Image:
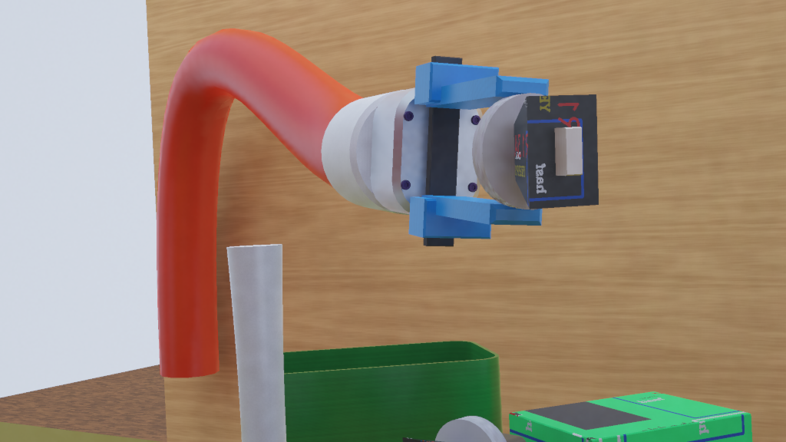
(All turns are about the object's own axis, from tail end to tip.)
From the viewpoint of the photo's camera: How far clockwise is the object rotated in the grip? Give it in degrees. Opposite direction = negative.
-5
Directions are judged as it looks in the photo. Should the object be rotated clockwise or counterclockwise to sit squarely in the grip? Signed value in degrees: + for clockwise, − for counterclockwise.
5
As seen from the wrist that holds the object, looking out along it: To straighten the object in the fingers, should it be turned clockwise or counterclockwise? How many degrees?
5 deg counterclockwise
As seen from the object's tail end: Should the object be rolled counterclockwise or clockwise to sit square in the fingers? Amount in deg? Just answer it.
5 deg counterclockwise
